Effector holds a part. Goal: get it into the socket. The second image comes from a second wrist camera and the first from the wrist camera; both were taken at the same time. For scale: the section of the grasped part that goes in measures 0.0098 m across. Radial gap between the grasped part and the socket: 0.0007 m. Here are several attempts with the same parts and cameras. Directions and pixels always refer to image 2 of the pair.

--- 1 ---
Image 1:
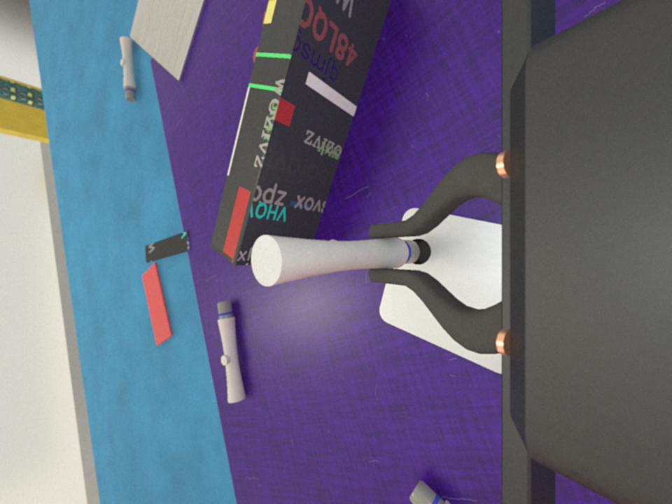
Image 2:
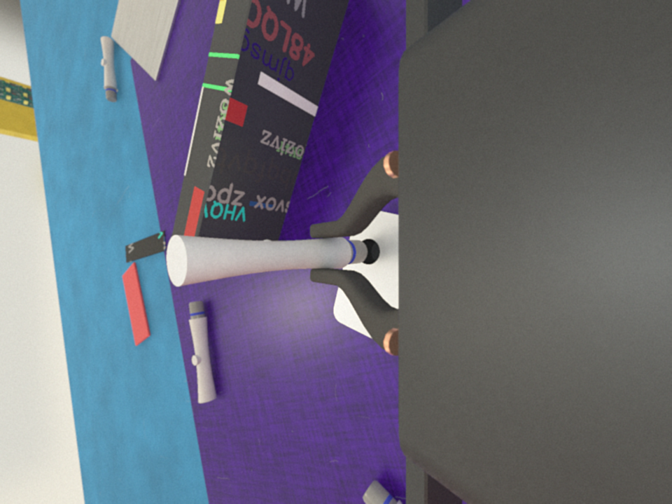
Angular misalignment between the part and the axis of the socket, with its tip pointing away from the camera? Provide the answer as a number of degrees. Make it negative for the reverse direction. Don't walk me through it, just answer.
-5
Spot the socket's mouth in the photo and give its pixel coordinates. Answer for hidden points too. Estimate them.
[368, 251]

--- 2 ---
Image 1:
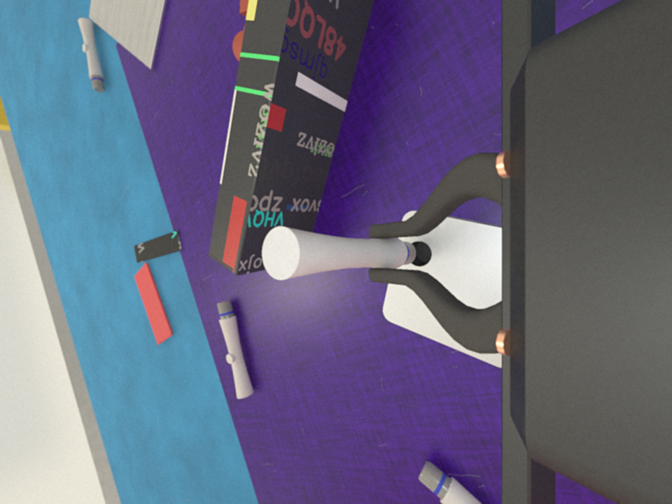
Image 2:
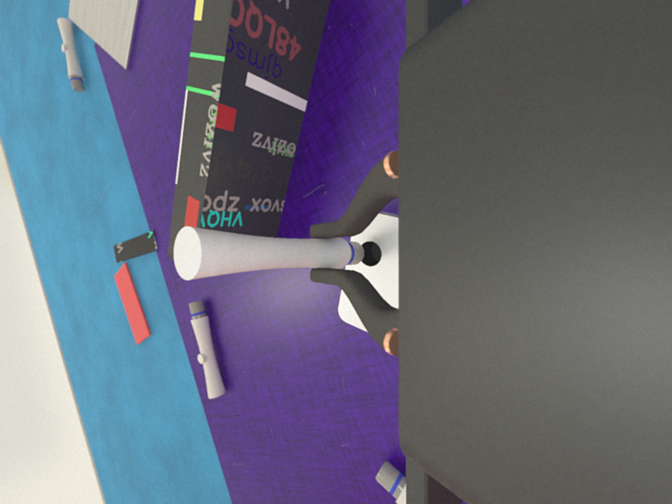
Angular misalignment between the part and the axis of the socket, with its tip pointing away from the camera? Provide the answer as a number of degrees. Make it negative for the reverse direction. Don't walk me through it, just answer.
-1
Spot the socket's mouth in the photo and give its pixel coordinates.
[369, 253]

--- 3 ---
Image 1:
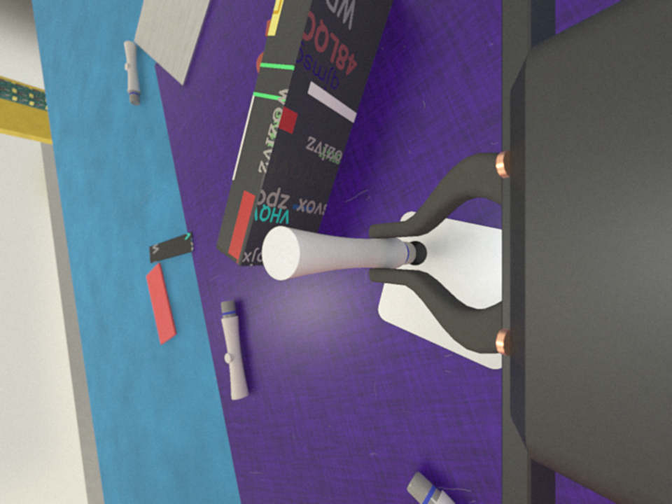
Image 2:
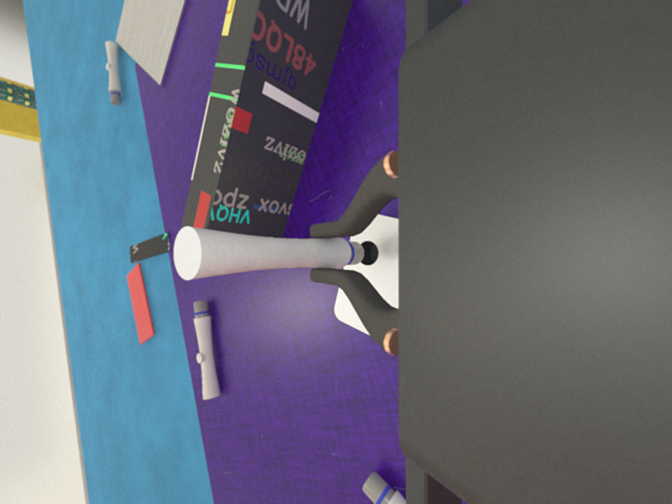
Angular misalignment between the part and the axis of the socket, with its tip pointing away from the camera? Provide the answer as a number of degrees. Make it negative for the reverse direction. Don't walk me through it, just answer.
0
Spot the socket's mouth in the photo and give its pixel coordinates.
[367, 253]

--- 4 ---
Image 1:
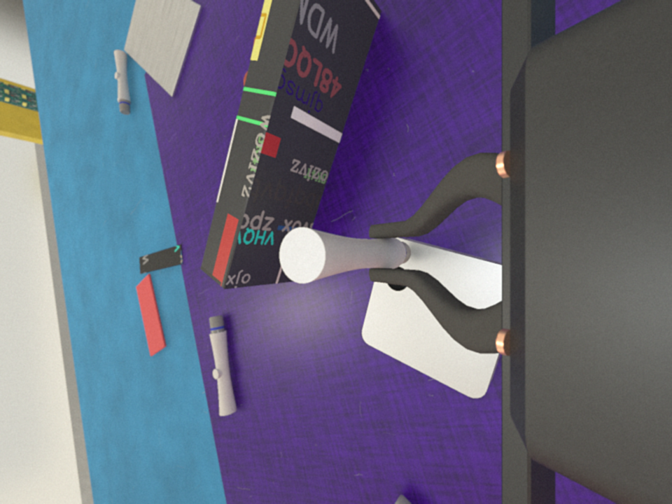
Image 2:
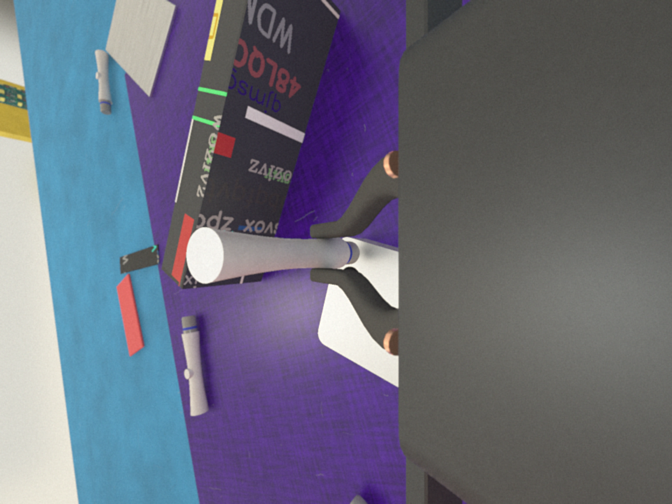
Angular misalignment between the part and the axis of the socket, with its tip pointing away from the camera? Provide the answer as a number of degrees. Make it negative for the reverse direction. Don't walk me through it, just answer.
6
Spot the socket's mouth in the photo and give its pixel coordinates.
[350, 278]
